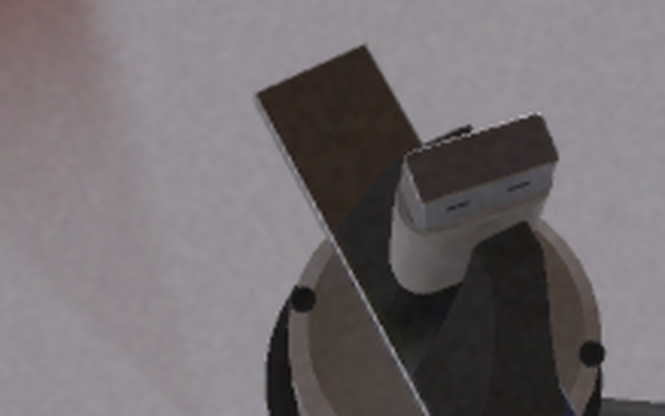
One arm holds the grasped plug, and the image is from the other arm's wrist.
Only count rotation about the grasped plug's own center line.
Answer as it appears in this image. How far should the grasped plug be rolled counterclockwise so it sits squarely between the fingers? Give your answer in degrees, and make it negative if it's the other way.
9

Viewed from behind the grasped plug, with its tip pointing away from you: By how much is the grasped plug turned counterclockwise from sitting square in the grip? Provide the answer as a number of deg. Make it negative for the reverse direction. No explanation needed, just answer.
9
